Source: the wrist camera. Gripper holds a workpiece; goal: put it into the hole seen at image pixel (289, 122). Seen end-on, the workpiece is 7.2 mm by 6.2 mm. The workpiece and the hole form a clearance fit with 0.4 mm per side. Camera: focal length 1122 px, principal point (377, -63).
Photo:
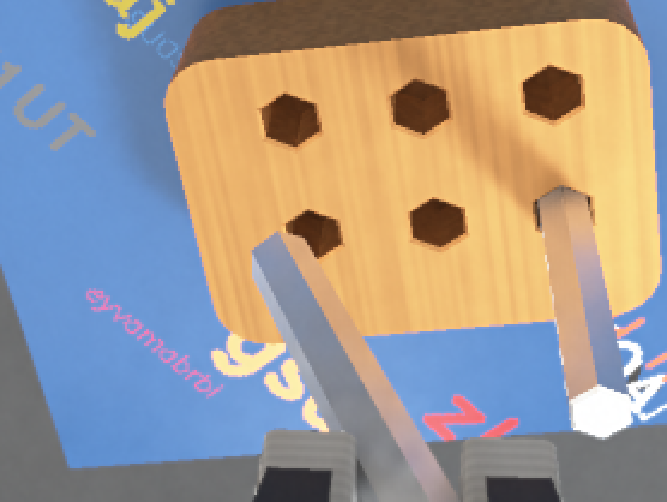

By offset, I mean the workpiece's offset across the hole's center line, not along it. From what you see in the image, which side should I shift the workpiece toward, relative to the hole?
The left

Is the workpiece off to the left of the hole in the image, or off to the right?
It's off to the right.

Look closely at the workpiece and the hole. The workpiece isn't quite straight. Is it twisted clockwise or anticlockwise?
clockwise

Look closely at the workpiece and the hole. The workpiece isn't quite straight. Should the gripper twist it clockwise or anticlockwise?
anticlockwise

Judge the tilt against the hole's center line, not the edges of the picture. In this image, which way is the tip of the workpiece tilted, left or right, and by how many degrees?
Left, 23.5 degrees

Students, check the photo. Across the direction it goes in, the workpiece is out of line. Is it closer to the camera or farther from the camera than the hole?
Farther

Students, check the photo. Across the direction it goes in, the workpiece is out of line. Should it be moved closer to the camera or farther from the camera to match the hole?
Closer

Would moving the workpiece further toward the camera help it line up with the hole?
Yes

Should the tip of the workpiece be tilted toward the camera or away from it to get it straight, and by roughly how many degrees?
Toward the camera, 8.4°

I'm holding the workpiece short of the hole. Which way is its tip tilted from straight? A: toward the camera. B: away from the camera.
B

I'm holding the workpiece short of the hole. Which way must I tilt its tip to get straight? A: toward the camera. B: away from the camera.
A
